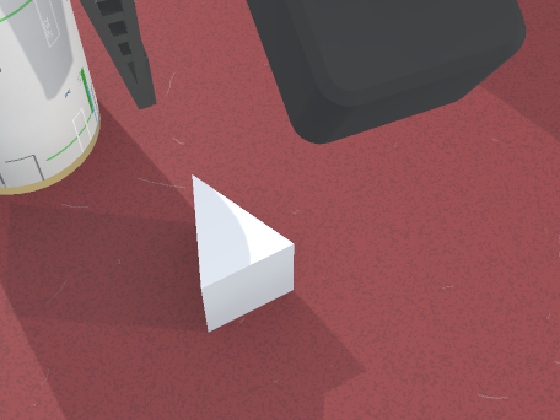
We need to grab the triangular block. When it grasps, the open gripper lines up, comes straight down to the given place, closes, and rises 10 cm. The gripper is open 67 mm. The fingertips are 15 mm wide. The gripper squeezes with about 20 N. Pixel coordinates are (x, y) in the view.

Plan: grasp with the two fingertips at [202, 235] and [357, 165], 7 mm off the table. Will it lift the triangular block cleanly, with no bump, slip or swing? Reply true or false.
false
